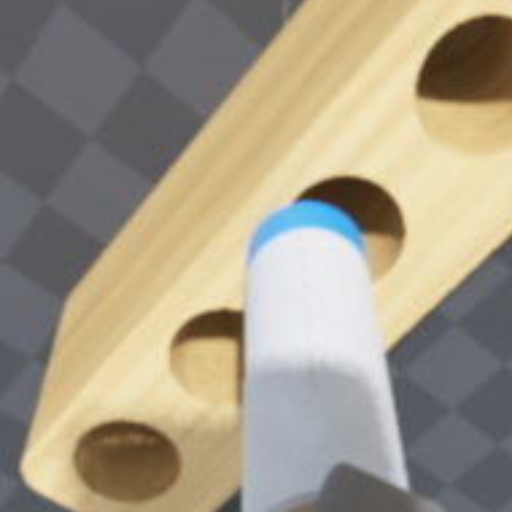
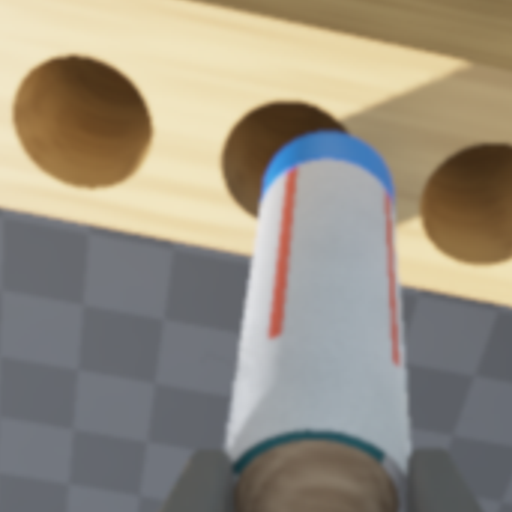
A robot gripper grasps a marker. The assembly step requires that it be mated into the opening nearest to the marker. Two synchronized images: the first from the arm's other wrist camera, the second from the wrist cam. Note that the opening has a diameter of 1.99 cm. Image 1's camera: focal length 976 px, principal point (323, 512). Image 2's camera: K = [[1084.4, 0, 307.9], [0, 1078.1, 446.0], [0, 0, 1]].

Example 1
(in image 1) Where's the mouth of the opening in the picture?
(343, 236)
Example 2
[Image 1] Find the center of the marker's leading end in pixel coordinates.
(305, 256)
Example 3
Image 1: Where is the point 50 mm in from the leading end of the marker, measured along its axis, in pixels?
(321, 449)
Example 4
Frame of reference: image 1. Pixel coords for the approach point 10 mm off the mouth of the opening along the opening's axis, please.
(348, 266)
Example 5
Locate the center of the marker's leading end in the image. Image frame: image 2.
(328, 190)
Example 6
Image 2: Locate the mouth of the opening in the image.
(289, 166)
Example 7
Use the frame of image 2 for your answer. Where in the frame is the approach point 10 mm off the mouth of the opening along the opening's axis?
(286, 197)
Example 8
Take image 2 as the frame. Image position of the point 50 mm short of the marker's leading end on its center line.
(320, 393)
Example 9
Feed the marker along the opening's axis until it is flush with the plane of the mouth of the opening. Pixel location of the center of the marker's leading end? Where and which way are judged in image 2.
(328, 190)
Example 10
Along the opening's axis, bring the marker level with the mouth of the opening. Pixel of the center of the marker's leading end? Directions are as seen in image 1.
(305, 255)
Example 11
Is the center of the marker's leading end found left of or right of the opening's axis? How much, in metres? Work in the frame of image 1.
left, 0.0063 m
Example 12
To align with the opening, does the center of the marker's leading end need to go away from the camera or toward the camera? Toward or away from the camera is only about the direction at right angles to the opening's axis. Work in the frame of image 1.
toward
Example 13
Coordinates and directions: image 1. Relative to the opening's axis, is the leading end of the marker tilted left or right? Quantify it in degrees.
0 degrees
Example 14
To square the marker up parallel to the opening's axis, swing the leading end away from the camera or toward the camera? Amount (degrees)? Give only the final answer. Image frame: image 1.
toward, 1 degree
